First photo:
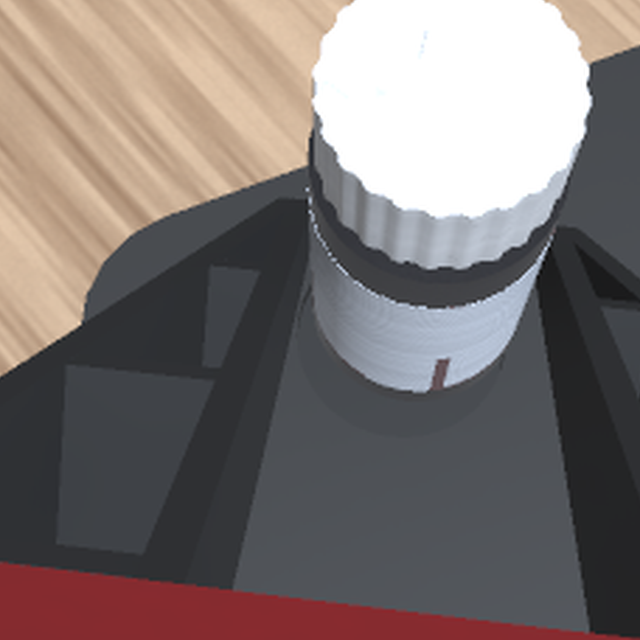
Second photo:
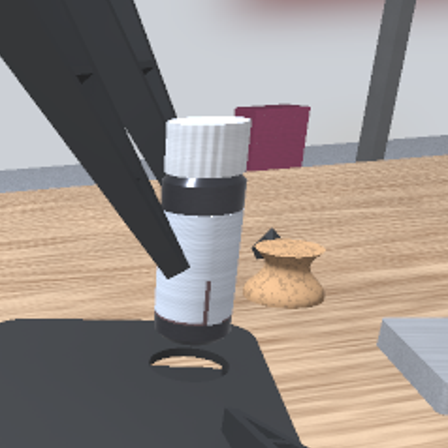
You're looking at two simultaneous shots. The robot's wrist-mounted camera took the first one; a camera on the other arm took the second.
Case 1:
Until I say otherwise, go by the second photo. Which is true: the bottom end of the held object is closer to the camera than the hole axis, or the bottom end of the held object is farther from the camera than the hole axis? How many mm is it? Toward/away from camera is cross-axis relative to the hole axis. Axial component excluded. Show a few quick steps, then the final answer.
The second photo: leading end at (191, 333), hole at (188, 364)
The first photo: leading end at (413, 306), hole at (401, 333)
Let g be the gap along the axis, d the offset away from the second photo's camera, and s the offset to the right in the second photo
s ≈ 0.0 mm
In the second photo it looks 8.8 mm out along the axis: 0.9 g + 0.44 d = 8.8
In the first photo it looks 0.8 mm across the axis (right is positive): -0.91 d - 0.41 s = 0.8
Solving: g = 10.2 mm, d = -0.9 mm
So: closer, 0.9 mm
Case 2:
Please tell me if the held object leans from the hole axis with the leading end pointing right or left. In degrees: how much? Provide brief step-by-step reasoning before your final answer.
Leading end at (191, 333)
50 mm back along its center line: (206, 148)
If it were straight, that would be at (206, 148)
The difference has a component of 0.0 px right
At about 4.19 px/mm, that's 0.0 / 4.19 = 0.0 mm
Its tail end leans asin(0.0 / 50) = 0° that way
So: 0°
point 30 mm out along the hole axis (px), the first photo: (414, 248)
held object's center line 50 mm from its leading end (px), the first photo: (445, 121)
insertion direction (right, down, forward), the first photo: [0.03, 0.36, 0.93]
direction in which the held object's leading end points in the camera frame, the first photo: [0.03, 0.36, 0.93]
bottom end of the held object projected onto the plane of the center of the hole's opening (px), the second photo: (188, 365)
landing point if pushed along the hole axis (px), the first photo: (409, 332)
